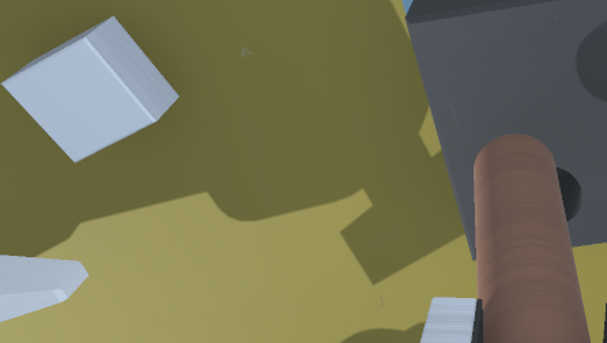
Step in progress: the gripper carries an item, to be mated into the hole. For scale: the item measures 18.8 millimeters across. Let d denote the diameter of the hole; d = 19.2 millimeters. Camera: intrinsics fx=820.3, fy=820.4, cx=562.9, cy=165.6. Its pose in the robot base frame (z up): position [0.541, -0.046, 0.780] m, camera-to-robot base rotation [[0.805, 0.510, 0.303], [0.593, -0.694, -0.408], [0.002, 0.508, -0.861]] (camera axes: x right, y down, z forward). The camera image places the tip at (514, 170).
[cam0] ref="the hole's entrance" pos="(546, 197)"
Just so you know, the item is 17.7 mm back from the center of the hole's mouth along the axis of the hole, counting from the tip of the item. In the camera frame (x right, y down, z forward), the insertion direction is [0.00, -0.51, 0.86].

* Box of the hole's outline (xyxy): [509, 165, 582, 227]
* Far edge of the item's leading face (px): (513, 204)
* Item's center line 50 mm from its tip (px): (531, 312)
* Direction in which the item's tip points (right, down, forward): [-0.11, -0.50, 0.86]
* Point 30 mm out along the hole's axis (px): (543, 268)
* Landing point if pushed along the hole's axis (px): (518, 133)
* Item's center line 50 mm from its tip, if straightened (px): (501, 314)
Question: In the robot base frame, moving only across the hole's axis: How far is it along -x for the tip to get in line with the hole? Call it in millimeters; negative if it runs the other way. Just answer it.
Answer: -17
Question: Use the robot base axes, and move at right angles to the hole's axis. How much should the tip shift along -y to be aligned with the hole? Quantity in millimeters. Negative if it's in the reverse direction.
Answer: 11
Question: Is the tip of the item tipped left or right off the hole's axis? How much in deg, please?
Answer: Left, 6.1°
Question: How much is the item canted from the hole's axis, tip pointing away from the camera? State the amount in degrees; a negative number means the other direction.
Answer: 0.5
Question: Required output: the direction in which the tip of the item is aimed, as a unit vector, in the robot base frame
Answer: [-0.08, -0.06, -0.99]
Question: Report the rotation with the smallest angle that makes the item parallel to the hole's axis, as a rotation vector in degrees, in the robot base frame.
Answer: [4, -5, 0]
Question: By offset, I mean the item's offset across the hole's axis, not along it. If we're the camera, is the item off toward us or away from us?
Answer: toward us
